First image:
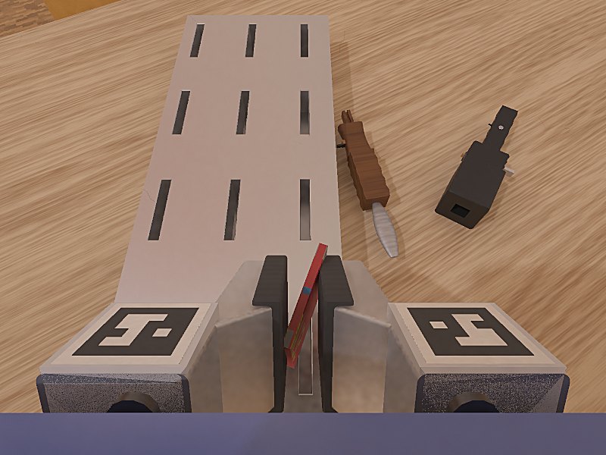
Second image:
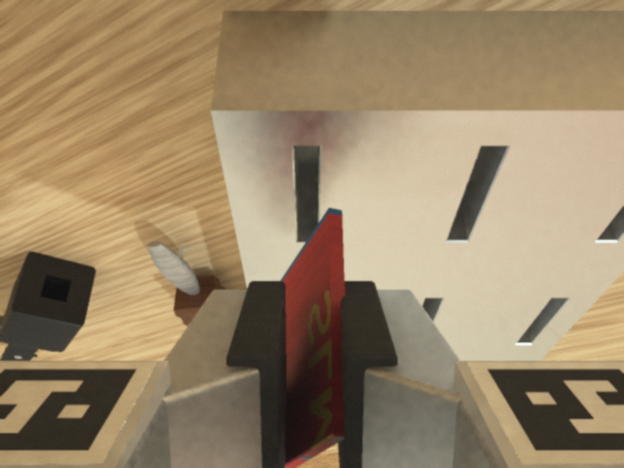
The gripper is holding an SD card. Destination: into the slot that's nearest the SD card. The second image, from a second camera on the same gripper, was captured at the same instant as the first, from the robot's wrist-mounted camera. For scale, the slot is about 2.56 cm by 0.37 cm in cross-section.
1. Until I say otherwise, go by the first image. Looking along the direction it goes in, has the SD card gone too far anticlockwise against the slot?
No

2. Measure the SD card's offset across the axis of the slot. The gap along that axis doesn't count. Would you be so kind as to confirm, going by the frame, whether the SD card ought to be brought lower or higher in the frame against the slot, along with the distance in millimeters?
Lower, 5 mm

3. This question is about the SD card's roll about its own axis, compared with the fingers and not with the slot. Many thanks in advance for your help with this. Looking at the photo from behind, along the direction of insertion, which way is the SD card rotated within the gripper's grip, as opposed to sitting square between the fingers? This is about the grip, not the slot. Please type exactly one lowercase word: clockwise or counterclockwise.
clockwise
